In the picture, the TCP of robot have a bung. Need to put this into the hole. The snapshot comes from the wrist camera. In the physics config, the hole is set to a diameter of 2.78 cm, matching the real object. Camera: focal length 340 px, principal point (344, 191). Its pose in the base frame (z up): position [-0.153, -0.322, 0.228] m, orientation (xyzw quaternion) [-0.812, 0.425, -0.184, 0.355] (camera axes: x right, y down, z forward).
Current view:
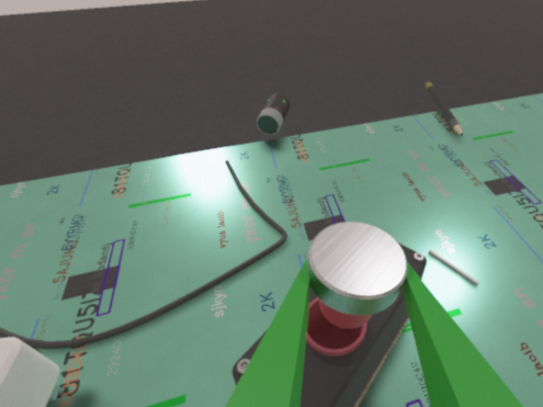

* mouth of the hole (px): (334, 320)
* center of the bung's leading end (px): (346, 303)
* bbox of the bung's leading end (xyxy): [319, 280, 373, 328]
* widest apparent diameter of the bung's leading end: 55 px
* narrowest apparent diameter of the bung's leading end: 47 px
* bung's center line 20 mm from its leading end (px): (354, 273)
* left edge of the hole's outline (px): (305, 318)
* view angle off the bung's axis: 35°
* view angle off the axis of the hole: 31°
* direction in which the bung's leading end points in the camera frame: [-0.14, 0.78, 0.61]
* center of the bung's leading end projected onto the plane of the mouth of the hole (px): (344, 326)
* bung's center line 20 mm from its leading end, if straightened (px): (349, 274)

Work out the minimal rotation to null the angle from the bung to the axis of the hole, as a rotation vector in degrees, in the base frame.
[-4, -4, 0]

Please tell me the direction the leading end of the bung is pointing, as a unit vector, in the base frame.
[-0.16, 0.07, -0.99]

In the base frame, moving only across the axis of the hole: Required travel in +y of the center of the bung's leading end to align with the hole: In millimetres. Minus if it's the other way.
+5.4

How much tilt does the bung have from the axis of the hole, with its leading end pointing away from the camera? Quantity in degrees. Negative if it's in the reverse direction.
-1

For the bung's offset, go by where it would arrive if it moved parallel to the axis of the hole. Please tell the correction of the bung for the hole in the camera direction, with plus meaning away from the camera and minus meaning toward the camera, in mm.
+2.4 mm

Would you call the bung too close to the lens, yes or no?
Yes
